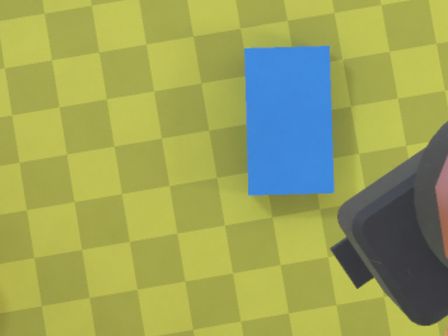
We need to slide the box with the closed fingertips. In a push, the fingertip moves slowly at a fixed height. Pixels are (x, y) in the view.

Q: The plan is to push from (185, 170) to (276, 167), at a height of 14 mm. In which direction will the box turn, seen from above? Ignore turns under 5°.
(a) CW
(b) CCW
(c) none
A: b
